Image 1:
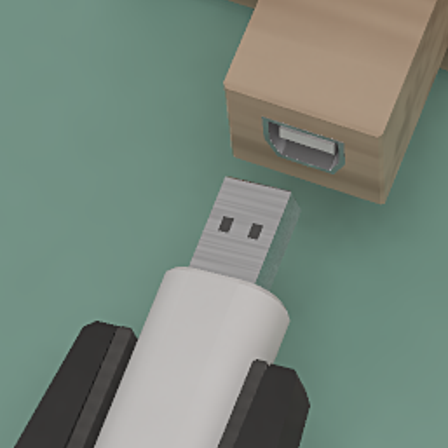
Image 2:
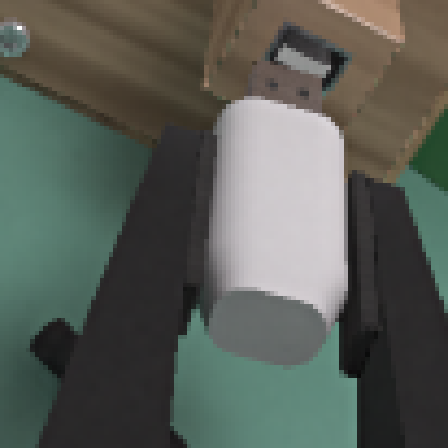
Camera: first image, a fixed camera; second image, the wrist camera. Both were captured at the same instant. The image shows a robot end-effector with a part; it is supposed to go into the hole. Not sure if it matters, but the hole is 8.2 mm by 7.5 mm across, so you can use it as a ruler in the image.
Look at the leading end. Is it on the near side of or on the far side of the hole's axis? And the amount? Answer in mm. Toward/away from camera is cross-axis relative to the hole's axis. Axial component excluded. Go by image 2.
Far side, 0.5 mm
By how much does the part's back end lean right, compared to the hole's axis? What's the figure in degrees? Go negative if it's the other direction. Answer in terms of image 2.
-1
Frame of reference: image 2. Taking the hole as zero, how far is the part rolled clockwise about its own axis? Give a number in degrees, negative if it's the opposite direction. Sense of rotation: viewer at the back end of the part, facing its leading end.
-12
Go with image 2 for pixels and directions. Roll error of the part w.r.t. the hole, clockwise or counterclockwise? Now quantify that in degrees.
Counterclockwise, 12°
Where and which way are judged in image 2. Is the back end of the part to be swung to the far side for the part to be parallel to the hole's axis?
No
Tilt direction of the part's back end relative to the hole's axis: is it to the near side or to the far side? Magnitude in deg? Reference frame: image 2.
Far side, 2°
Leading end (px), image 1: x=267, y=197
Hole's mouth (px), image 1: x=304, y=147
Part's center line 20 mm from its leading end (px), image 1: x=203, y=357
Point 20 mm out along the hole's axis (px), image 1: x=239, y=303
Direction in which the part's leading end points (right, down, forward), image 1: [0.33, -0.89, 0.32]
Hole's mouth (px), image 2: x=302, y=66
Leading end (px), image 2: x=280, y=93
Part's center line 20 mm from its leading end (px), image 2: x=275, y=181
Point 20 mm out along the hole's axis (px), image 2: x=302, y=143
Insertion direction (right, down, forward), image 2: [-0.02, -0.47, 0.89]
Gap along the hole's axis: 6.4 mm
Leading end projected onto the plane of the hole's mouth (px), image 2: x=280, y=70
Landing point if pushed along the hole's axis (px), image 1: x=287, y=148
